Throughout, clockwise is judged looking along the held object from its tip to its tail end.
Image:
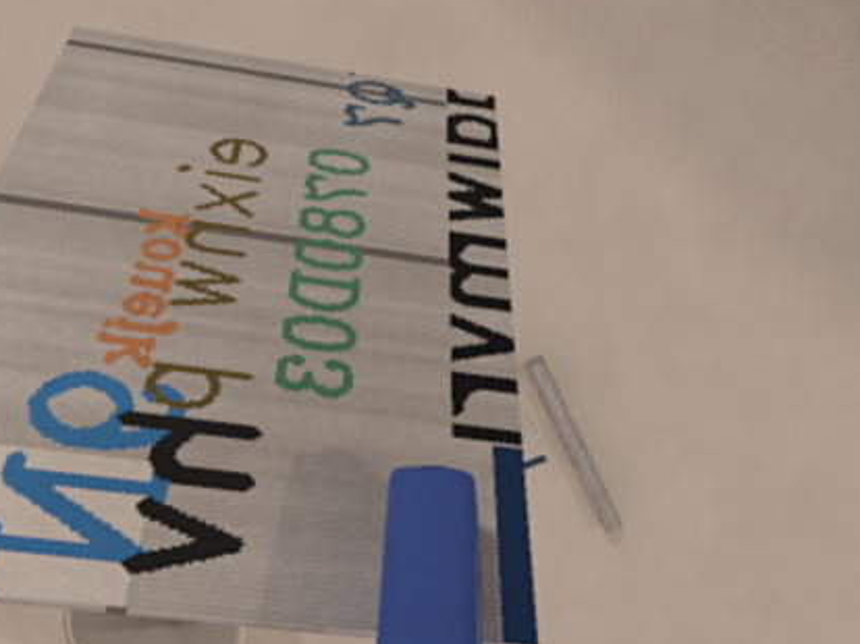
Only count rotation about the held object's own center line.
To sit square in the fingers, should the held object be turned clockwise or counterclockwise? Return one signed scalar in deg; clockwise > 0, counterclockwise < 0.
15

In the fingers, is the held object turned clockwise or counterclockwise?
counterclockwise
